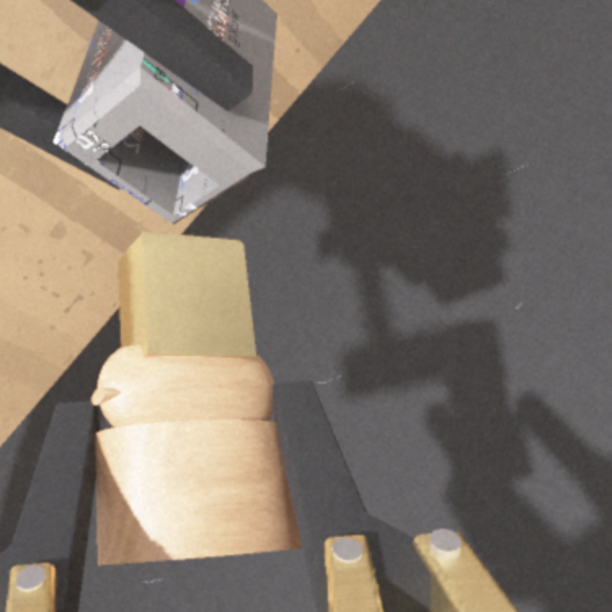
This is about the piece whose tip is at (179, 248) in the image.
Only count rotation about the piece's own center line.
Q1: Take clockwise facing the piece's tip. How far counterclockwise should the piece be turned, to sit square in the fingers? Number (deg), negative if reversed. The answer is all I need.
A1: -26

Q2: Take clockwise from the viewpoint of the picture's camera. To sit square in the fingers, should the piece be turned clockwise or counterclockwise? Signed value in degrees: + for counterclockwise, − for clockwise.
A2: 26

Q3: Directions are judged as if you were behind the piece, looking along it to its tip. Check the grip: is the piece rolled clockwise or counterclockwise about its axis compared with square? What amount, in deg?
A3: 26° clockwise

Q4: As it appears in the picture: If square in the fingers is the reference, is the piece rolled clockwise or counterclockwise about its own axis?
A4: Clockwise
